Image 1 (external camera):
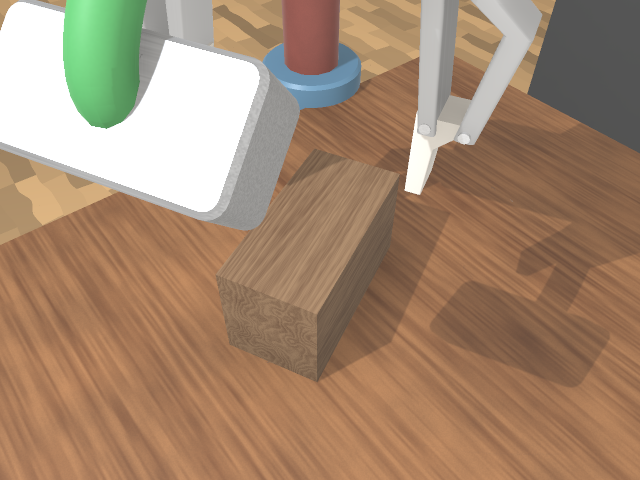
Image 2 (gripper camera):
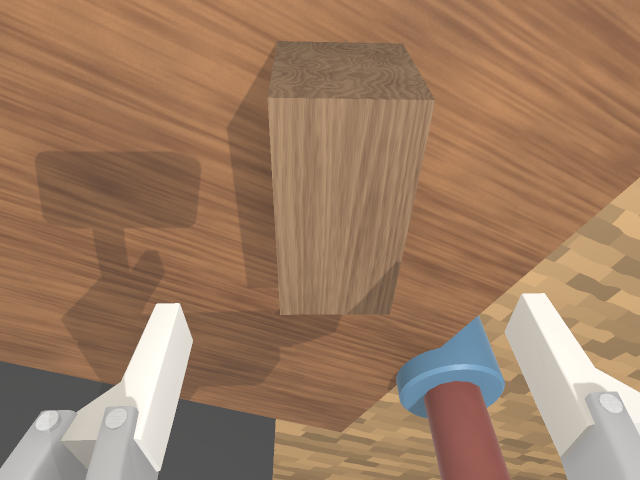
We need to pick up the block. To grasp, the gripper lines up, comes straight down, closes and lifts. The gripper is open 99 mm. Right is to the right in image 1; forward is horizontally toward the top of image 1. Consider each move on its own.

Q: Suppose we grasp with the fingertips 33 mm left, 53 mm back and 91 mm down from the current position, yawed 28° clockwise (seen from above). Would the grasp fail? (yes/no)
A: yes

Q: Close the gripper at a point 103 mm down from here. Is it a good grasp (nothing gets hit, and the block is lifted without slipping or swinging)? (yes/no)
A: yes

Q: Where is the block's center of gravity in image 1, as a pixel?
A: [315, 258]

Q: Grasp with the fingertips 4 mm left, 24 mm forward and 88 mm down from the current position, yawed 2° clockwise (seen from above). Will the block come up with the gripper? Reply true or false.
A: true

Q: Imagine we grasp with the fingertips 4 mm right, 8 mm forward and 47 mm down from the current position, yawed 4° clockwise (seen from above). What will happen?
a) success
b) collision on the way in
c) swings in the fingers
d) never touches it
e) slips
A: d

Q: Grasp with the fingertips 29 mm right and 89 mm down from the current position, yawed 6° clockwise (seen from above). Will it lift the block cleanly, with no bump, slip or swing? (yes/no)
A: no

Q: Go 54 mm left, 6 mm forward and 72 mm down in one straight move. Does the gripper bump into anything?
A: Yes

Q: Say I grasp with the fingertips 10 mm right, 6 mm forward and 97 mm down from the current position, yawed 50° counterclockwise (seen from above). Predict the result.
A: A finger hits the block on the way in.

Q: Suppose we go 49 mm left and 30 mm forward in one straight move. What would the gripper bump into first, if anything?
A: Nothing

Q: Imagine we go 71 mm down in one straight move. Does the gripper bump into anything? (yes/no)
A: no
